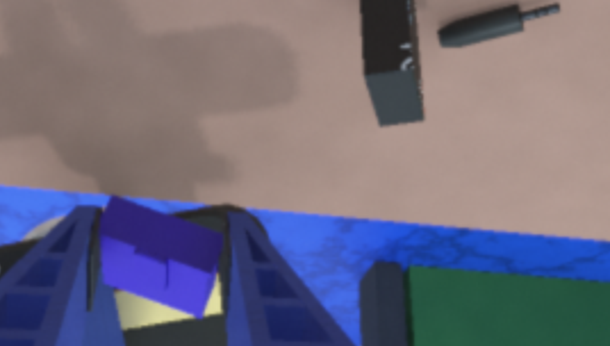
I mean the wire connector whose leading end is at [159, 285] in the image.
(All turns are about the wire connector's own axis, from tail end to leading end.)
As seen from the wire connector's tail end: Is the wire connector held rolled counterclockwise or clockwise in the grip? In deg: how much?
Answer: clockwise, 19°
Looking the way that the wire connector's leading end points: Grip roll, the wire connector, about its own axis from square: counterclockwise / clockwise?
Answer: clockwise
